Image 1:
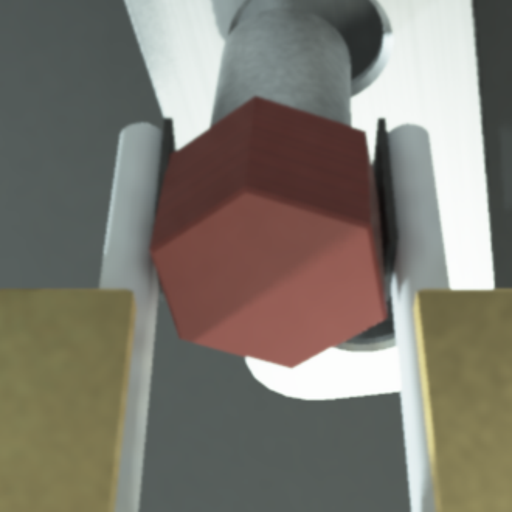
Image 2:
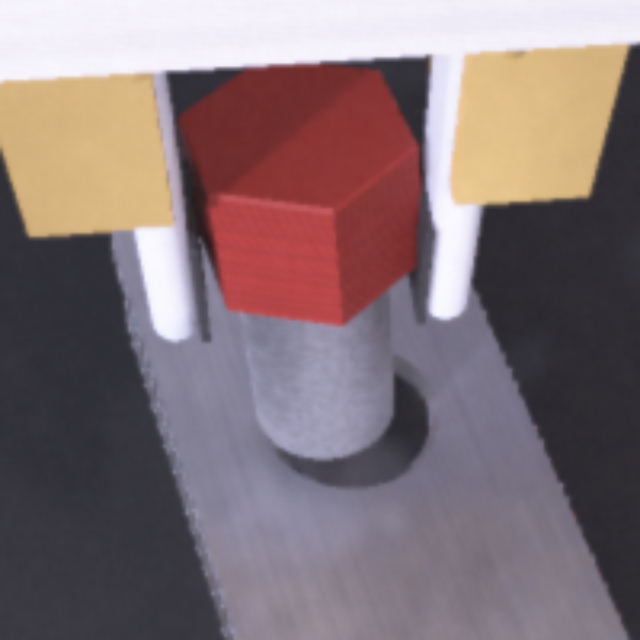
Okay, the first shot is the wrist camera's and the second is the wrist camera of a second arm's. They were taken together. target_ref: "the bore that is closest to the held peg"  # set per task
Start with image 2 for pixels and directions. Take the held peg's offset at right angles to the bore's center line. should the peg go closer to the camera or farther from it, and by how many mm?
farther from the camera, 1.5 mm

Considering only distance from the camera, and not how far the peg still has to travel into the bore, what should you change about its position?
Move it farther from the camera

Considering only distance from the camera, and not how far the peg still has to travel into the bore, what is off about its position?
It is too close to the camera

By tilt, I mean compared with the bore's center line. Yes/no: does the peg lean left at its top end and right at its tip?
yes

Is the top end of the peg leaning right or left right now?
Left

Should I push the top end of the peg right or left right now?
Right

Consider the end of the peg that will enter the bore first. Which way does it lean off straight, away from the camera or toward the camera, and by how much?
Toward the camera, 5.3°

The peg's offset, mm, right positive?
-3.8 mm

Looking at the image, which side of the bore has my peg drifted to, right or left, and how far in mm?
Left, 3.8 mm

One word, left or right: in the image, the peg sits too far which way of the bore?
left
